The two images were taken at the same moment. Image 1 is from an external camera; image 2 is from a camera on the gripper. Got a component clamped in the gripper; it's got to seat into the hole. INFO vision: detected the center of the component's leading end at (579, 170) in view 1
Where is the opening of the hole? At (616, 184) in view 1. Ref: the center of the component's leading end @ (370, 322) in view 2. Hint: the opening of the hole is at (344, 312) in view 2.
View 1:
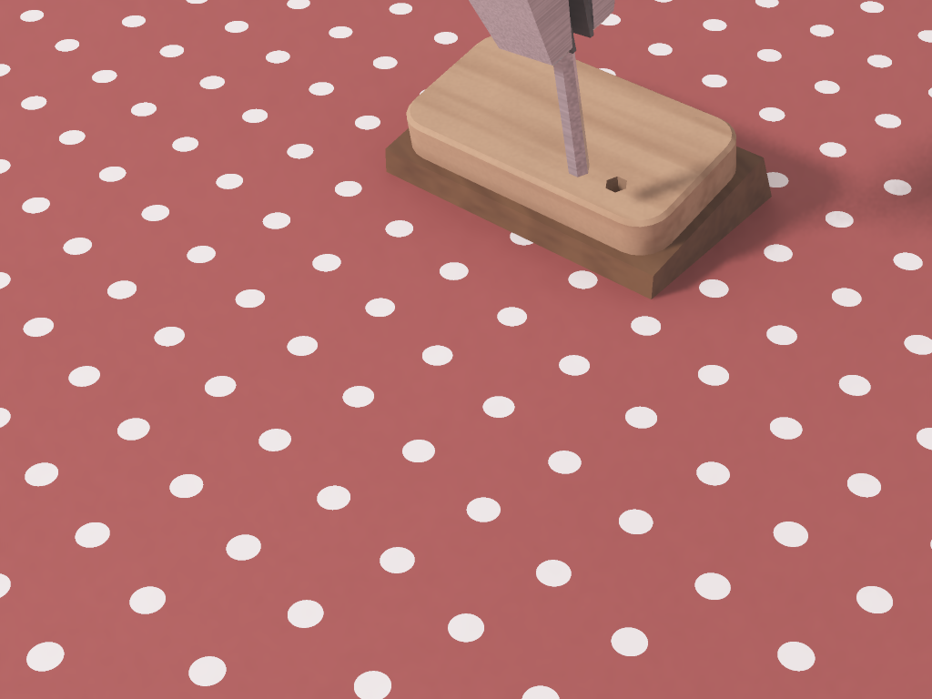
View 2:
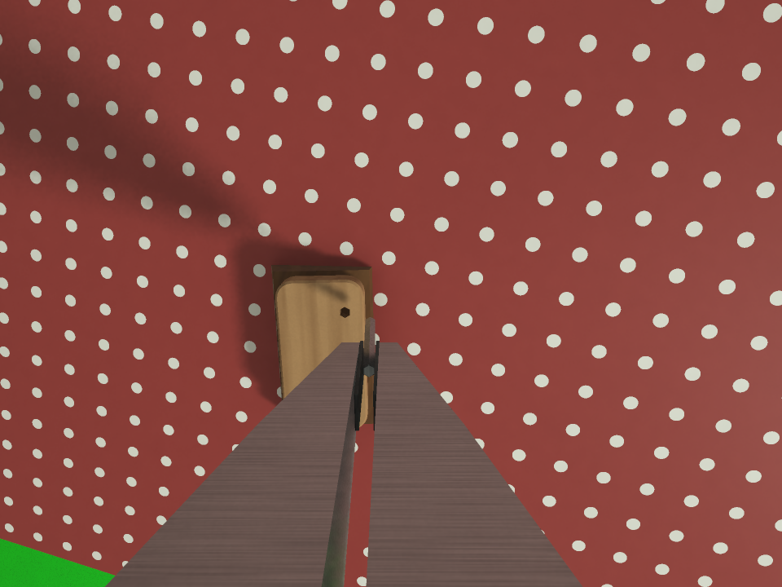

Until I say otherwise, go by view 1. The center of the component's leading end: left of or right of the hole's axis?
Left
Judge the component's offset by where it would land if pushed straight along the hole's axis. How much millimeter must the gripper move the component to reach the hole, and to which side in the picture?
6.1 mm to the right
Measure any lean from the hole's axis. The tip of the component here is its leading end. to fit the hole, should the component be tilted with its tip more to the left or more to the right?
left
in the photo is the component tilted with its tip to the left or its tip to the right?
right
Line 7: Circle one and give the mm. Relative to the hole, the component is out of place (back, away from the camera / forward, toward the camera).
Forward, toward the camera, 7.0 mm
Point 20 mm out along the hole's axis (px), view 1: (609, 96)
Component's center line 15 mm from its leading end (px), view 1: (569, 101)
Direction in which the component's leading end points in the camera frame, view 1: [0.15, 0.65, 0.75]
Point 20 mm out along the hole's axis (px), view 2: (340, 331)
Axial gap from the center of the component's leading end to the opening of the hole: 10.6 mm
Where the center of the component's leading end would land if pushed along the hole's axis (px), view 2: (371, 312)
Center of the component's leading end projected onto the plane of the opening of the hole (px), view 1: (583, 215)
